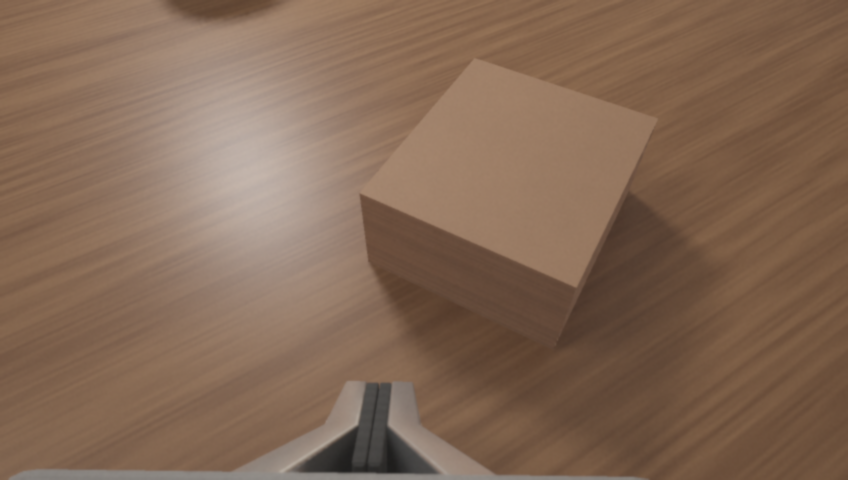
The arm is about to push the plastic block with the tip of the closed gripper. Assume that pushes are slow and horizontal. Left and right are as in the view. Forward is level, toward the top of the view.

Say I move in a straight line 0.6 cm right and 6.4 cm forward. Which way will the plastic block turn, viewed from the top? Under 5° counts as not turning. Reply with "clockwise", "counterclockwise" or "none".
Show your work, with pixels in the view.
The push goes from [380, 406] to [412, 186].
In the view, it goes mostly up.
The center of mass is at [510, 191]. Projected to the push's height, it's at [514, 171].
The push's line passes left of the center of mass.
Pushing up, left of the center of mass, turns it clockwise.
Answer: clockwise
